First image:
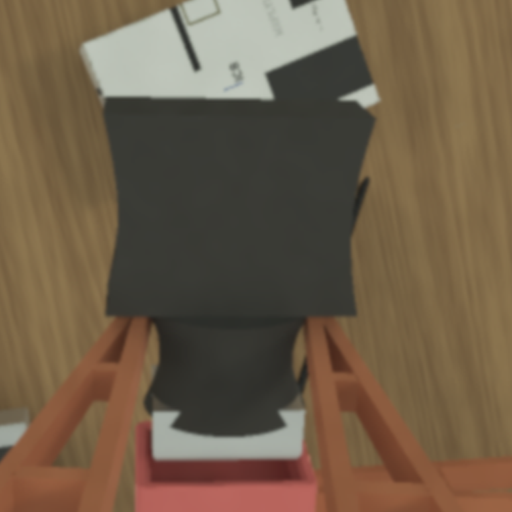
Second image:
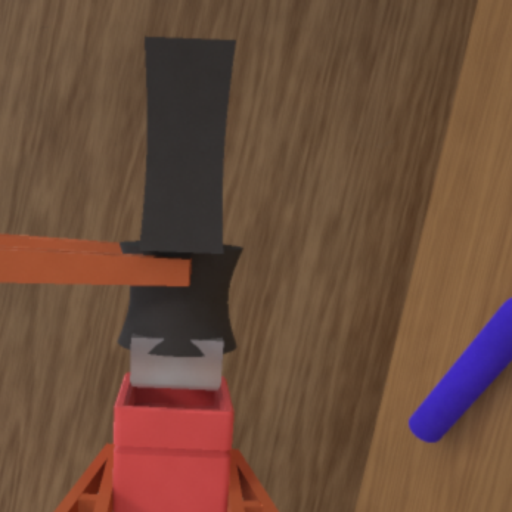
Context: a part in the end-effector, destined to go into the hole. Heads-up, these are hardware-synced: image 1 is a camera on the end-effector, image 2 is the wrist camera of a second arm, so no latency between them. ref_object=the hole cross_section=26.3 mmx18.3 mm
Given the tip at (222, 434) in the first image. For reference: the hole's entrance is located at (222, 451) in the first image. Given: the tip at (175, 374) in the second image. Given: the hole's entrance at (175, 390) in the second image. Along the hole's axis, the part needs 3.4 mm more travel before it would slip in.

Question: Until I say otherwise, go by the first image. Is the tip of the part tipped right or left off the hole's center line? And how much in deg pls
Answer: 0 deg

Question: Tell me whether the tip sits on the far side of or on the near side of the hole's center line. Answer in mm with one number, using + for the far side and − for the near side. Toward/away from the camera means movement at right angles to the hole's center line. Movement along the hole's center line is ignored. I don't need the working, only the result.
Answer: 0.0

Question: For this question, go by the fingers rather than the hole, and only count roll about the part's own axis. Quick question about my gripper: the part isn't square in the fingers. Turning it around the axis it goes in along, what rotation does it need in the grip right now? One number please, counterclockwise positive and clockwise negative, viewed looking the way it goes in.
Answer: -6°

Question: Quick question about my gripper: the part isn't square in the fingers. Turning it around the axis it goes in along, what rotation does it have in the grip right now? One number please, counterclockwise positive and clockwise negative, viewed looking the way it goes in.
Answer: 6°

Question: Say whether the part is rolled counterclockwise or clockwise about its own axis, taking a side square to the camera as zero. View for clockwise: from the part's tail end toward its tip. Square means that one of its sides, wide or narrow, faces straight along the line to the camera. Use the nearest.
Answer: Counterclockwise

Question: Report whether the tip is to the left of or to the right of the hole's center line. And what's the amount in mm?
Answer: 0.0 mm
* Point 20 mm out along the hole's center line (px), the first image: (226, 351)
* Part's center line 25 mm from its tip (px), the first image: (228, 306)
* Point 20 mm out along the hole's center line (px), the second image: (179, 294)
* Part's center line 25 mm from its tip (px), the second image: (181, 251)
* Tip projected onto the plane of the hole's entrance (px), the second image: (175, 390)
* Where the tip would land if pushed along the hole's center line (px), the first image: (222, 451)

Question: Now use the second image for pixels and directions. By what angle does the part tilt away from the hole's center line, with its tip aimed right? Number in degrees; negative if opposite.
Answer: 0
